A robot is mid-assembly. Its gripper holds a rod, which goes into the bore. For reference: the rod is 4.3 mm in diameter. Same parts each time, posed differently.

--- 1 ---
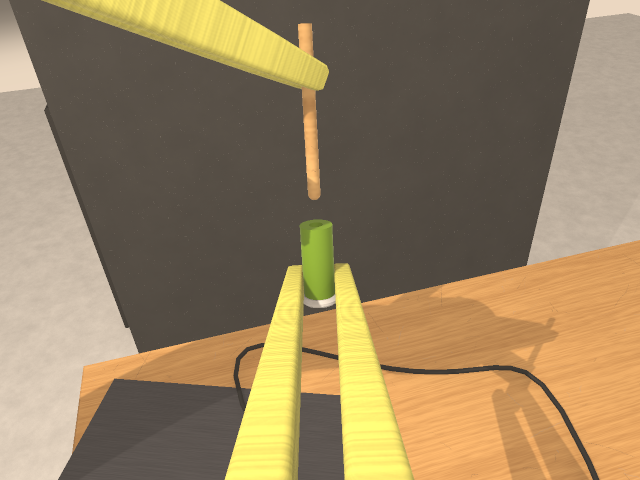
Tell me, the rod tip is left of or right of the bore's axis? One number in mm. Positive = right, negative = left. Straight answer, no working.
0.0
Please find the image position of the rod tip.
(314, 199)
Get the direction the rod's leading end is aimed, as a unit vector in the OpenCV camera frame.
[0.05, 0.93, 0.35]

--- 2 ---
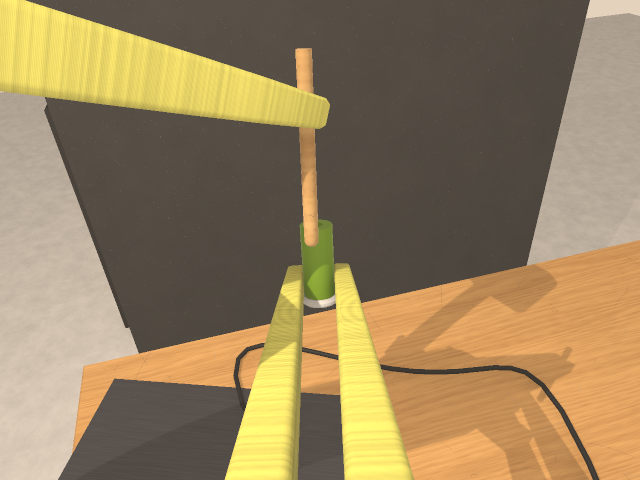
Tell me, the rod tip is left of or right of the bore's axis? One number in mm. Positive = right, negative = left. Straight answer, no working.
-1.7
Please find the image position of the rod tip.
(311, 246)
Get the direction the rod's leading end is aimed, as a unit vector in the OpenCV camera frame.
[0.03, 0.92, 0.40]

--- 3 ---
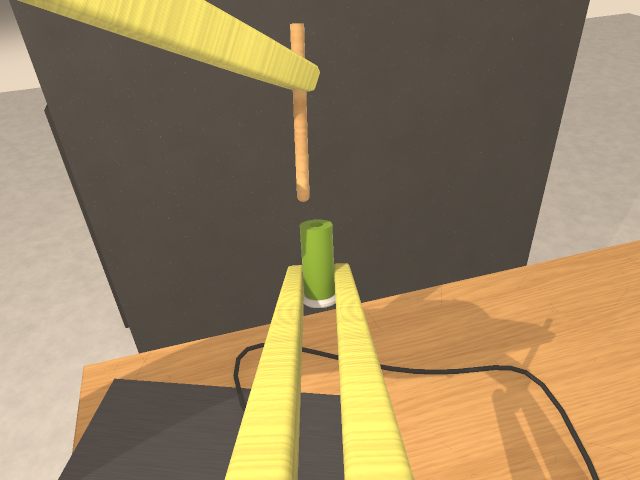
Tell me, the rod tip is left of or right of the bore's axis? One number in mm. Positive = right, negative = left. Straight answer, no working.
-3.9
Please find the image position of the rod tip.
(303, 201)
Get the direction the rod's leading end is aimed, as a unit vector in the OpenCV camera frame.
[0.02, 0.94, 0.34]

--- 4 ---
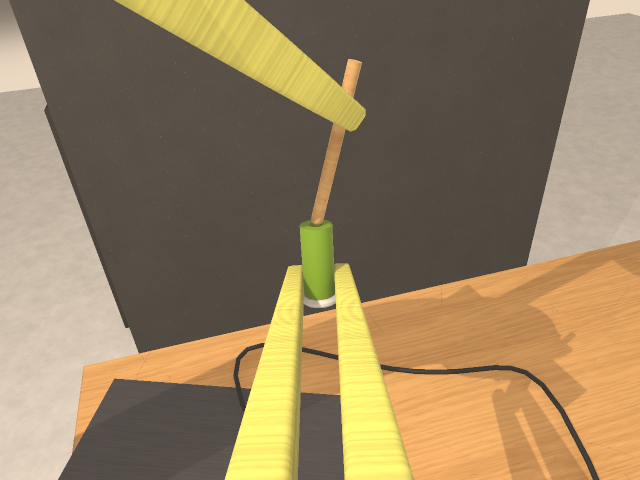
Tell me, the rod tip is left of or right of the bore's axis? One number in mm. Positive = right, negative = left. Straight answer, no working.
0.1
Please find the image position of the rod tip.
(316, 223)
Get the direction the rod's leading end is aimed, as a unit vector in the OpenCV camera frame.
[-0.21, 0.85, 0.47]

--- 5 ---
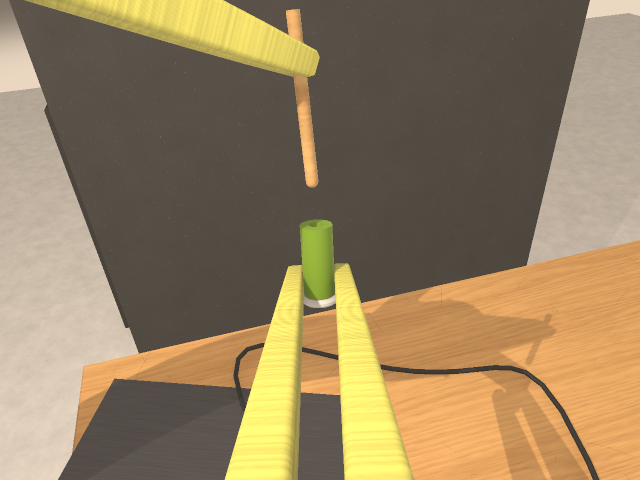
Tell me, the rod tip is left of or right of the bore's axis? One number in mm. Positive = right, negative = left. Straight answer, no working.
-0.4
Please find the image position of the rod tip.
(312, 187)
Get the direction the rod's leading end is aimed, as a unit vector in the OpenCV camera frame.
[0.10, 0.92, 0.37]

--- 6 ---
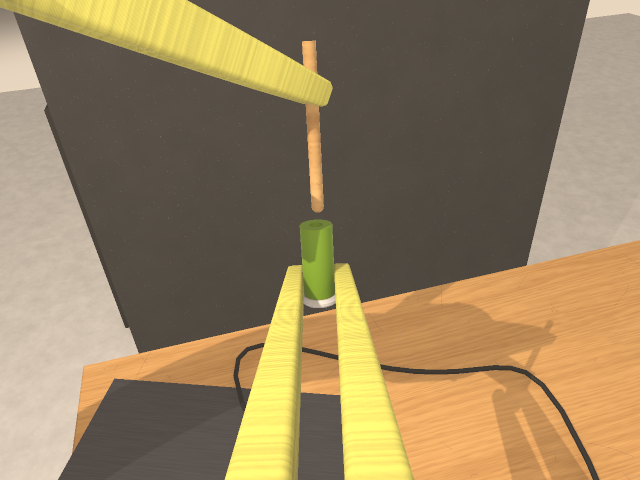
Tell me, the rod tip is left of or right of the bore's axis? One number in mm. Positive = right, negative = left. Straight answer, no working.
0.9
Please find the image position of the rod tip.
(317, 212)
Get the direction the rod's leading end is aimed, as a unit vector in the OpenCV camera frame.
[0.05, 0.93, 0.35]
